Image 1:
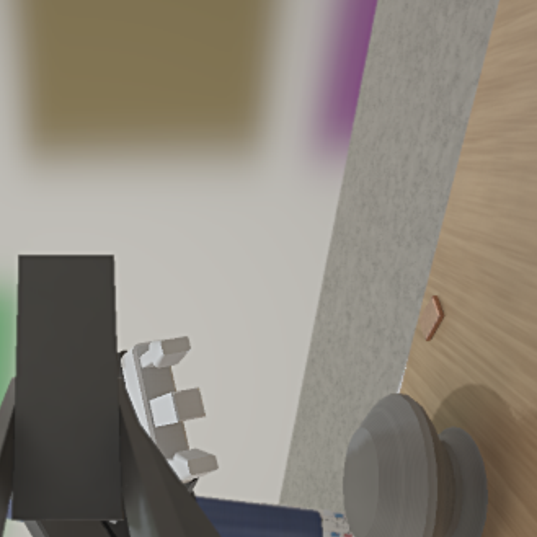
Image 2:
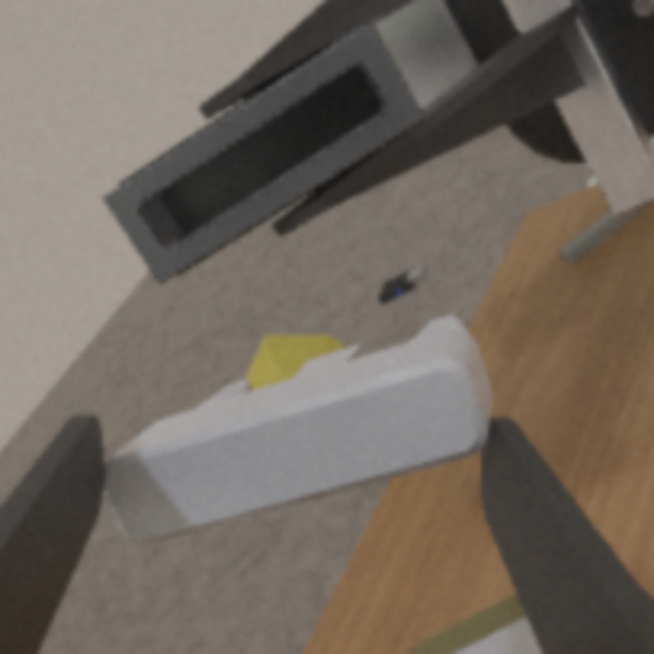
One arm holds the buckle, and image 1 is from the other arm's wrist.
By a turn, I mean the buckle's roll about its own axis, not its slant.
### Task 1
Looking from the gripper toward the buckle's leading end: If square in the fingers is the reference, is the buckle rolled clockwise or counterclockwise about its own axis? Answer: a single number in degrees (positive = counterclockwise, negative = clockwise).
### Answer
21

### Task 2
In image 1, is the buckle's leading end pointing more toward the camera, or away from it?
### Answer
toward

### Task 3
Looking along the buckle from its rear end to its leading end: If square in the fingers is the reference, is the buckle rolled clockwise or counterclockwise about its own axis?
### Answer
counterclockwise

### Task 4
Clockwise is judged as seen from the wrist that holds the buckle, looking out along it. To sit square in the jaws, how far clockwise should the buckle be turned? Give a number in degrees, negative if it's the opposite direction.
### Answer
21
